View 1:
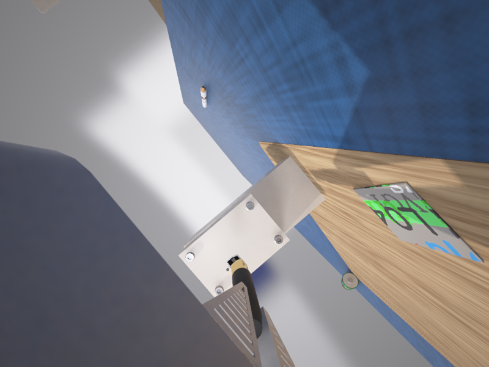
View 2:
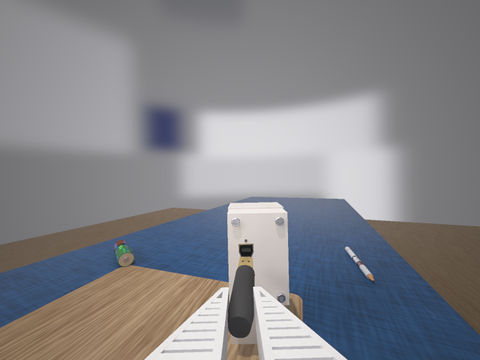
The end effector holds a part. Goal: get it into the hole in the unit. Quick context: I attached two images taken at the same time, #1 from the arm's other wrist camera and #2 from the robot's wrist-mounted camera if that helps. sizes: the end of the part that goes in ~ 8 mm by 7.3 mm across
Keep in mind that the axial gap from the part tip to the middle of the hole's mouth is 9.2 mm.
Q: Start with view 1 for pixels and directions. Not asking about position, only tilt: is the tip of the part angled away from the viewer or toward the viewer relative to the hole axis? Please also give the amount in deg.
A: toward, 2°
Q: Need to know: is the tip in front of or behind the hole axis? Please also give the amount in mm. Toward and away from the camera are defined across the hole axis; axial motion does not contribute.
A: in front, 2.4 mm
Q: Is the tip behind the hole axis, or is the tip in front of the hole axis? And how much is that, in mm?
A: in front, 2.4 mm
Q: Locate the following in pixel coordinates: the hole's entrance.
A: (235, 262)
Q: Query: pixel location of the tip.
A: (239, 265)
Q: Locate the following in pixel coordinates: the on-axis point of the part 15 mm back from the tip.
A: (242, 279)
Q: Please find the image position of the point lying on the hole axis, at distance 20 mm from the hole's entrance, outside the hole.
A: (235, 279)
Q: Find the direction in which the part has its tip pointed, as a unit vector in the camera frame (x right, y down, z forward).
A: [-0.11, -0.04, 0.99]
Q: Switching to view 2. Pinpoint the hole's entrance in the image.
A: (246, 250)
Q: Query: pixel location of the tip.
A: (246, 262)
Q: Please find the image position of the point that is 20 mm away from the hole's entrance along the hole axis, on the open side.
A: (246, 265)
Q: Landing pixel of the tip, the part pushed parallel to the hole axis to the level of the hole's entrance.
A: (246, 256)
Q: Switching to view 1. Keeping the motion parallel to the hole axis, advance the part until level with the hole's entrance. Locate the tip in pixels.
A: (239, 259)
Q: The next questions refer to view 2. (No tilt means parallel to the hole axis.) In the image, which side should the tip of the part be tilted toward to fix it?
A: Left
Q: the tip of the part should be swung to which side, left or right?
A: left
